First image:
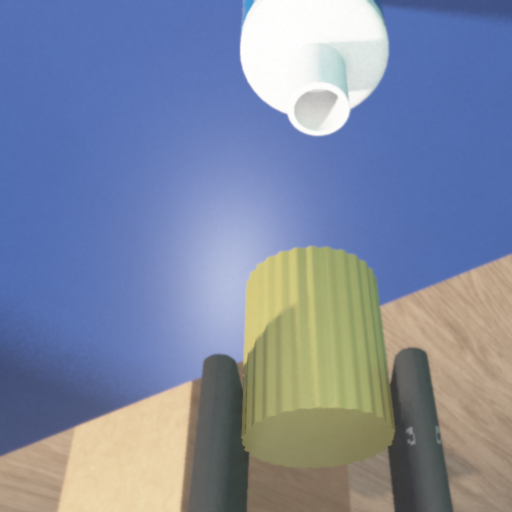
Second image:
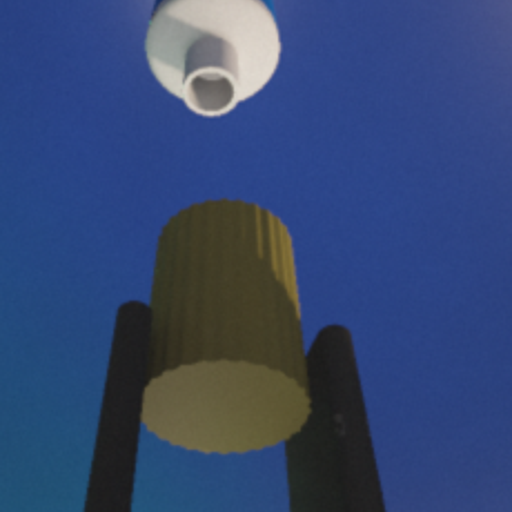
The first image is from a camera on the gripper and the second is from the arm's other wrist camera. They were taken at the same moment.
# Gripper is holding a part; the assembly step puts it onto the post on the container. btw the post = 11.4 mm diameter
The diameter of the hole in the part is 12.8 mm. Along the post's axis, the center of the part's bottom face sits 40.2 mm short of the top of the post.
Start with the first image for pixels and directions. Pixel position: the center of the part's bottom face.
(311, 288)

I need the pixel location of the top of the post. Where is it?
(319, 110)

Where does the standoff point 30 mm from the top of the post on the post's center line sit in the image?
(327, 232)

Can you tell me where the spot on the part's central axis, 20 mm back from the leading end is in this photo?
(317, 417)

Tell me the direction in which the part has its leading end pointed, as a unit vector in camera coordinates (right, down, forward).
[-0.05, -0.81, 0.58]

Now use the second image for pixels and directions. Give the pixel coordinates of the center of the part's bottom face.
(224, 247)

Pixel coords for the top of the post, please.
(210, 92)

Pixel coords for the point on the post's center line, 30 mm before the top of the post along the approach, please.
(206, 197)

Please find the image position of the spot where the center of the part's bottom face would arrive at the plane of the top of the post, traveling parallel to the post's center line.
(225, 92)

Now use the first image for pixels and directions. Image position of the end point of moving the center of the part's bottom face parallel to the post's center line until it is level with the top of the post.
(303, 113)
